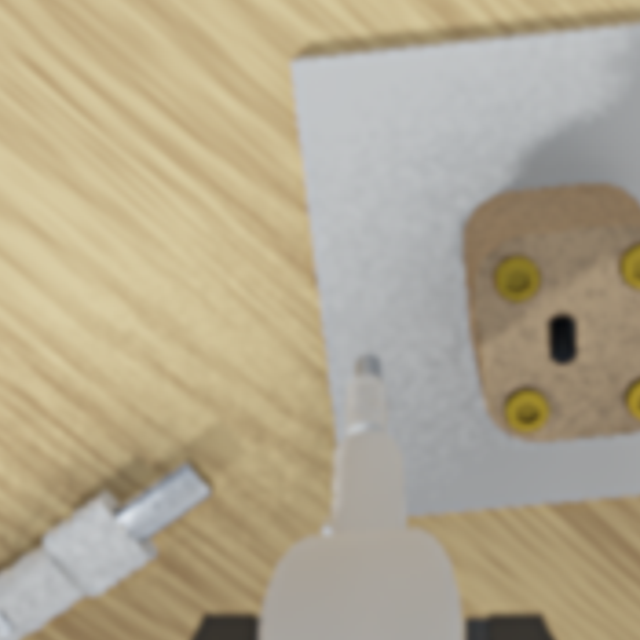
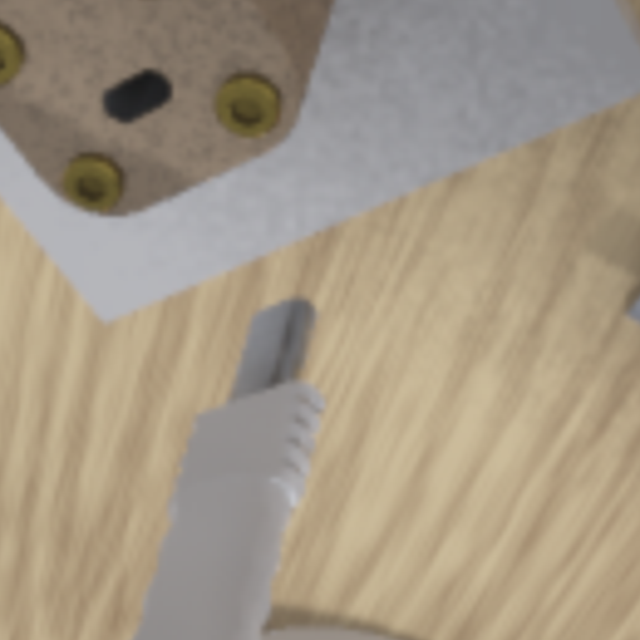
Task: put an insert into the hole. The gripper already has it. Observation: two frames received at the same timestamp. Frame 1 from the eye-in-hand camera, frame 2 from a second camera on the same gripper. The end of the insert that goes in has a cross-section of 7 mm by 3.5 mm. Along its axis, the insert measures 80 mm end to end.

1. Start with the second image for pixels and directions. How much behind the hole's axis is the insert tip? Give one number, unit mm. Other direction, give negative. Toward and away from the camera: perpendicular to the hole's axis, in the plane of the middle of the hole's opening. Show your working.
The second image: tip at [284, 315], hole at [137, 96]
The first image: tip at [369, 378], hole at [562, 339]
Let g be the gap along the axis, d the offset away from the second image's camera, and s the offset to the right in the second image
s ≈ 20.3 mm
In the second image it looks 12.7 mm out along the axis: 0.56 g + 0.82 d - 0.11 s = 12.7
In the first image it looks -4.5 mm out along the axis: 0.39 g - 0.86 d + 0.34 s = -4.5
Solving: g = 4.4 mm, d = 15.2 mm
So: 15.2

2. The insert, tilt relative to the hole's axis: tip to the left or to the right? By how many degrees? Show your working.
Tip at [284, 315]
30 mm back along its center line: [222, 541]
If it were straight, that would be at [222, 541]
The difference has a component of 0.0 px to the left
At about 12.17 px/mm, that's 0.0 / 12.17 = 0.0 mm
Its back end leans asin(0.0 / 30) = 0° that way
So: 0°

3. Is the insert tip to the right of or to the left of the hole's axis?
right
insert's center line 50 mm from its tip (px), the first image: [370, 601]
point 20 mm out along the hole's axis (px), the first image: [589, 402]
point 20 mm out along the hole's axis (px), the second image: [78, 219]
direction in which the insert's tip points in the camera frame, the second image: [0.24, -0.63, 0.74]
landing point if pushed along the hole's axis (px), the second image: [291, 289]
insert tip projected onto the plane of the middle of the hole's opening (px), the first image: [369, 365]
